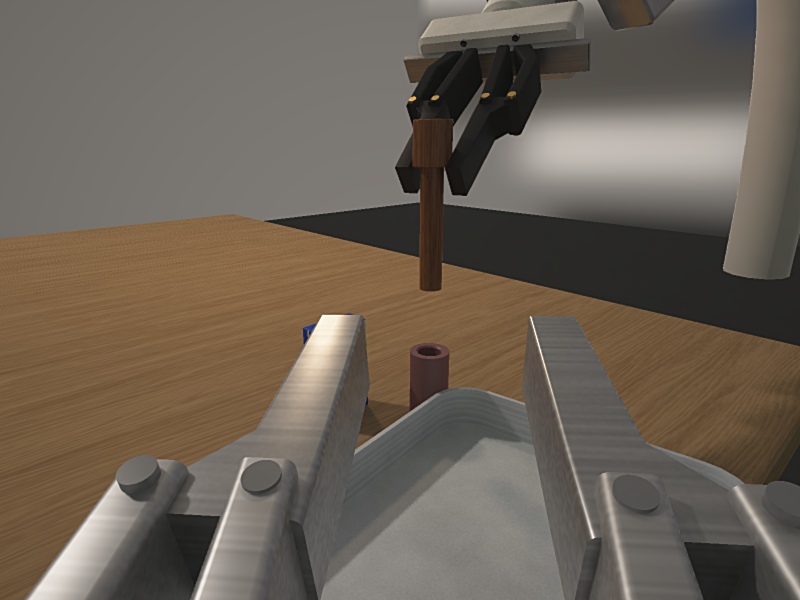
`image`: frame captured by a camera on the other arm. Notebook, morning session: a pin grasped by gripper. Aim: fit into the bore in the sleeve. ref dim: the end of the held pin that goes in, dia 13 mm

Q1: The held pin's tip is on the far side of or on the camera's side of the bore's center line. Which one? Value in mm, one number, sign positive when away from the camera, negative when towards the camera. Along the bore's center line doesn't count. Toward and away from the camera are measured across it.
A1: 0
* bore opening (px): (429,350)
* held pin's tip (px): (430,288)
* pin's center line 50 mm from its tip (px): (431,201)
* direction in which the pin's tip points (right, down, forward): [0.01, 0.95, 0.31]
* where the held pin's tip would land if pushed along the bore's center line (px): (429,350)
